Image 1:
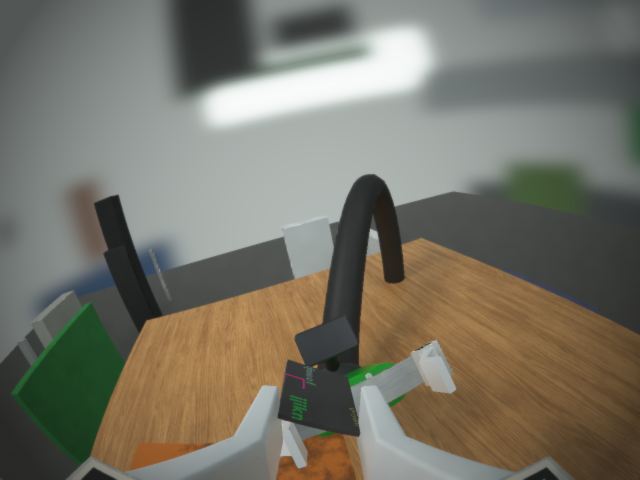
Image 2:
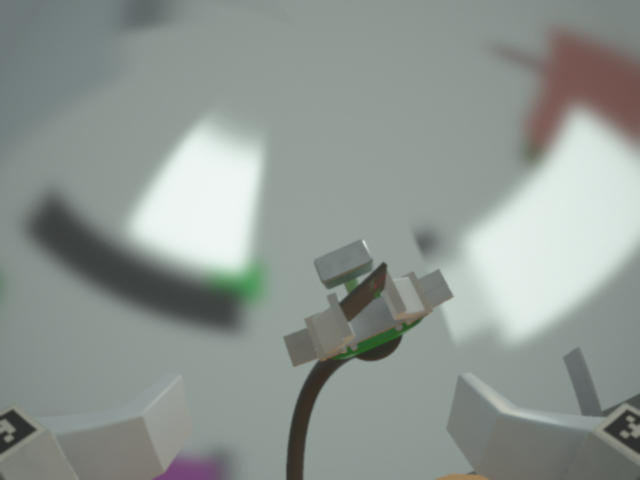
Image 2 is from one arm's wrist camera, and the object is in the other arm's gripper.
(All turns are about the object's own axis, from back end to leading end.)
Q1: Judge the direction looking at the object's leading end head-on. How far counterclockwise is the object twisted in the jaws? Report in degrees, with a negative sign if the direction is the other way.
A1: 20
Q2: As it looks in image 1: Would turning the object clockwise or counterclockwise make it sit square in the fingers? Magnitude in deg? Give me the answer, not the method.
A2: counterclockwise, 20°
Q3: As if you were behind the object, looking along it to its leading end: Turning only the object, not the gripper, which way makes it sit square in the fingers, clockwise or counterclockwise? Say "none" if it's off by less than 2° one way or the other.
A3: counterclockwise
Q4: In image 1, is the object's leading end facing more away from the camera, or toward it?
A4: away
